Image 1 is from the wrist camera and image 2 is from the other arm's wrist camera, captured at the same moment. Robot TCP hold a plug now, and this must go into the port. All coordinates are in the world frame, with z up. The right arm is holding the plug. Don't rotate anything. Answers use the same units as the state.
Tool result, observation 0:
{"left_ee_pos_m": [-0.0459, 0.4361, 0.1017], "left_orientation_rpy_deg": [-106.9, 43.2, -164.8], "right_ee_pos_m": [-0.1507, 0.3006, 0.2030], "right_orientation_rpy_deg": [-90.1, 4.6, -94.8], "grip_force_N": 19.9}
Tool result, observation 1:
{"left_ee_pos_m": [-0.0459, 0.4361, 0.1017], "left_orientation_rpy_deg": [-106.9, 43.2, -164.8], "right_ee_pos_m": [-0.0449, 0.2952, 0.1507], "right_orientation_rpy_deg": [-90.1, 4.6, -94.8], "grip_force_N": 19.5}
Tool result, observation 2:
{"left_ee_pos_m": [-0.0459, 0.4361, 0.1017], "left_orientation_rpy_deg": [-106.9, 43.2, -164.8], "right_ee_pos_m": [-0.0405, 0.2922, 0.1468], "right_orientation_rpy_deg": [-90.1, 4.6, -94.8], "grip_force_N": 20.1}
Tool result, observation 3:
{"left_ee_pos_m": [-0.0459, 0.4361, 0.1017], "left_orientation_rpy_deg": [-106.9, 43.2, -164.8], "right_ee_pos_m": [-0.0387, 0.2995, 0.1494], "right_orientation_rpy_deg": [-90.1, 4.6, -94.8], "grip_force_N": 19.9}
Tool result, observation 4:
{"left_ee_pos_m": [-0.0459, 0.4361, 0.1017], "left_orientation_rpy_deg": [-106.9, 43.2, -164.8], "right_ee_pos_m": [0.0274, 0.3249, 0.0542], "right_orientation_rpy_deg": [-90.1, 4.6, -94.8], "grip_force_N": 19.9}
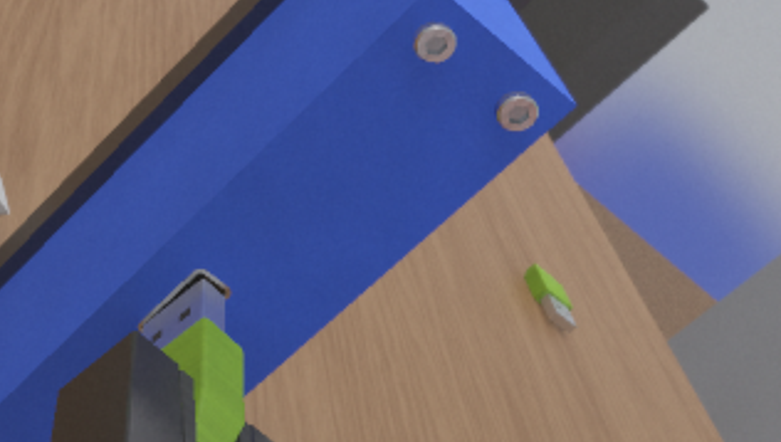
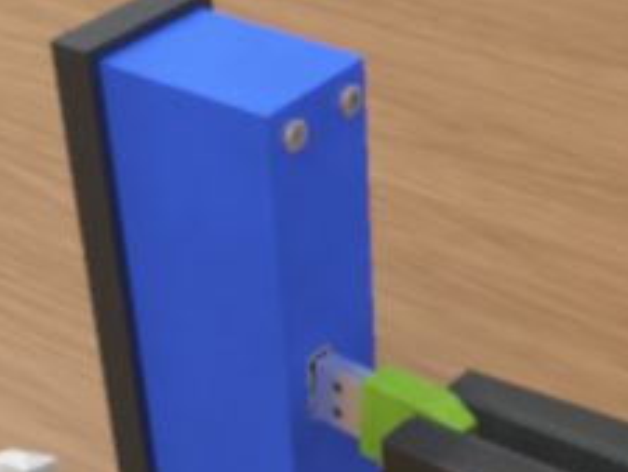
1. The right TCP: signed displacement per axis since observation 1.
[0.0723, 0.0297, -0.0965]
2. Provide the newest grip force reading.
19.9 N
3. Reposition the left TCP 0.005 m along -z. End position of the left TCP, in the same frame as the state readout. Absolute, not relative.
[-0.0459, 0.4361, 0.0967]
